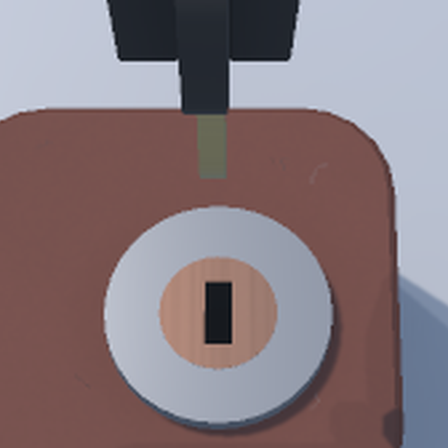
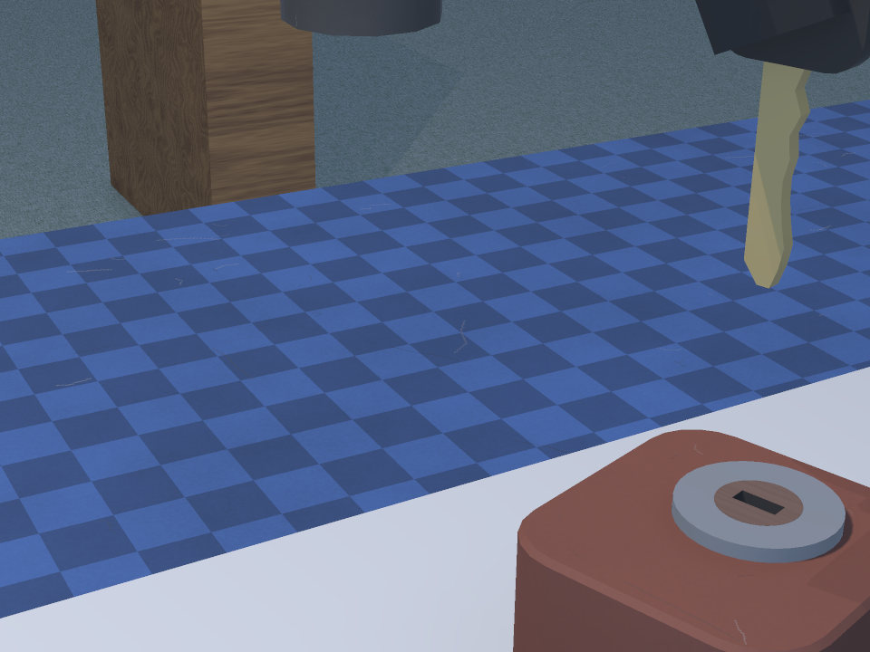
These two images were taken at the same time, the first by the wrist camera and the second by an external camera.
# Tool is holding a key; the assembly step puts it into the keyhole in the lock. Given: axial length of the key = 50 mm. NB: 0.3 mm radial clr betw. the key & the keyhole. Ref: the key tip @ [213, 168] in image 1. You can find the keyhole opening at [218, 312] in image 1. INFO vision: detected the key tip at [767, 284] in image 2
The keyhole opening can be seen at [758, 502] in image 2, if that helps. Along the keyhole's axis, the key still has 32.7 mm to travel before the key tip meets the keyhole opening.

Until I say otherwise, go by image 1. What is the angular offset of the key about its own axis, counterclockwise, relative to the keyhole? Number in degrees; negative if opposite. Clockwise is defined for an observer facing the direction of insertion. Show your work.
Across its tip, its midline runs from [200, 168] to [226, 168]
Matched to the keyhole, that would run from [200, 168] to [226, 168]
So it's rolled about 0°
So: 0
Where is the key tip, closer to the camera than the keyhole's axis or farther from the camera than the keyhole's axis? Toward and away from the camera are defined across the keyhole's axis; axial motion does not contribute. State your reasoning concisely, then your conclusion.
Image 1: tip at [213, 168], keyhole at [218, 312]
Image 2: tip at [767, 284], keyhole at [758, 502]
Let g be the gap along the axis, d the offset away from image 1's camera, and s the offset to the right in image 1
s ≈ 0.1 mm
In image 1 it looks 12.9 mm out along the axis: 0.33 g + 0.95 d = 12.9
In image 2 it looks 28.9 mm out along the axis: 0.87 g + 0.21 d + 0.45 s = 28.9
Solving: g = 32.6 mm, d = 2.2 mm
So: Farther
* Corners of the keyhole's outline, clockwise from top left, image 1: [204, 281], [231, 281], [231, 343], [204, 343]
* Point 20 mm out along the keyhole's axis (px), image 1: [215, 243]
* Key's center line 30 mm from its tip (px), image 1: [207, 10]
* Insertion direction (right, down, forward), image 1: [0.00, 0.39, 0.92]
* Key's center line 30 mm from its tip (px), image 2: [791, 62]
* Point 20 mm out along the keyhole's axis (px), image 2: [773, 375]
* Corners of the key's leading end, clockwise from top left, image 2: [756, 284], [765, 279], [778, 283], [769, 288]
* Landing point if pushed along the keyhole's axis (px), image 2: [743, 496]
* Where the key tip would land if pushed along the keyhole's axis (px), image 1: [217, 290]
